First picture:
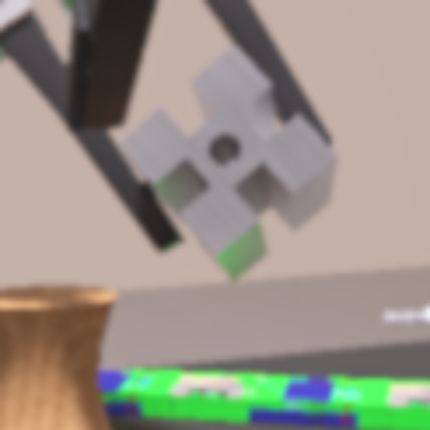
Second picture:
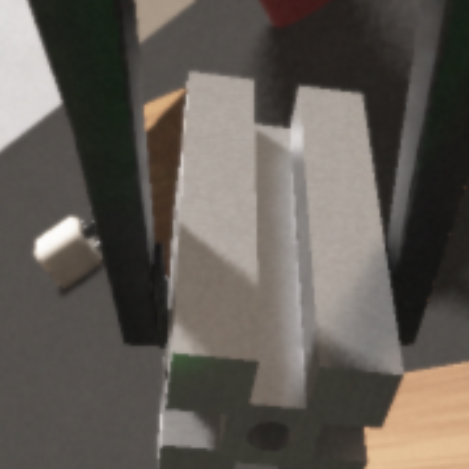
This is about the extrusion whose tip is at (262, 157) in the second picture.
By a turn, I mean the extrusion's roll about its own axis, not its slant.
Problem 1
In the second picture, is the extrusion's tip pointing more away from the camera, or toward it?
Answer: Away

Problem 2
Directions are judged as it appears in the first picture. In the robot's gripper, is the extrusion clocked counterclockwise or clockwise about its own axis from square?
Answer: Counterclockwise
